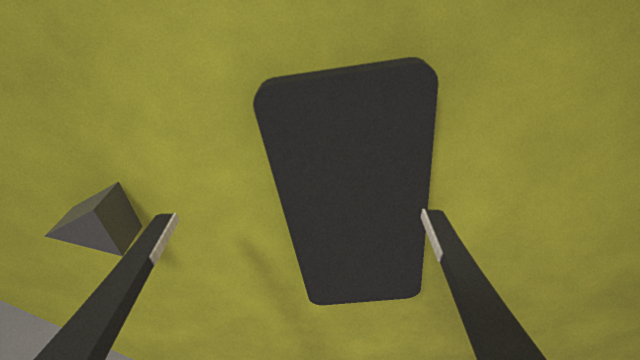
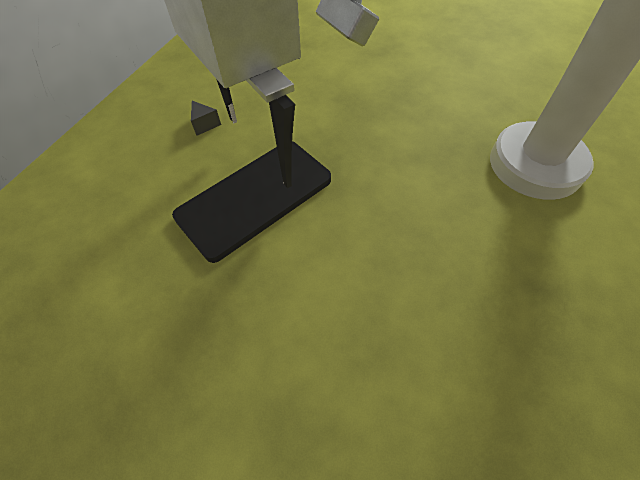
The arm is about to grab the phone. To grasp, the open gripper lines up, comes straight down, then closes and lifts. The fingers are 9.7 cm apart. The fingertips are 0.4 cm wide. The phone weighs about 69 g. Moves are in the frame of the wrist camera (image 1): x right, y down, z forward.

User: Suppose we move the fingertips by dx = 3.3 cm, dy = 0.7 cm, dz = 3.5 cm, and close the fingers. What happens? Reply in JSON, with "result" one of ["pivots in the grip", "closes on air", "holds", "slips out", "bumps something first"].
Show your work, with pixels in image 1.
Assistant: Open fingertips: (273, 221) and (463, 219)
Their height above the table: 0.5 cm
Way in: clear.
The fingers overlap it by 0.3 cm from their tips.
Width at the pads: 7.0 cm
Once gripped, the pads press on it about 5° from head-on.
Weight: about 69 g
Center of mass: (355, 214), 0.4 cm horizontally from the middle of where it's gripped
The pads can hold that.
Answer: {"result": "holds"}

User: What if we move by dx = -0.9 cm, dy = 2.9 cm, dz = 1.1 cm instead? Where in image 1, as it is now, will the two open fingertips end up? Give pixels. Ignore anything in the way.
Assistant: (169, 279) and (392, 276)

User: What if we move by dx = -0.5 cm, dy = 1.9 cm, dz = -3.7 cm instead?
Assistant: (98, 299) and (447, 295)

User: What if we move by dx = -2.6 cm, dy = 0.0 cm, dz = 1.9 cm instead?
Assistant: (140, 211) and (350, 208)
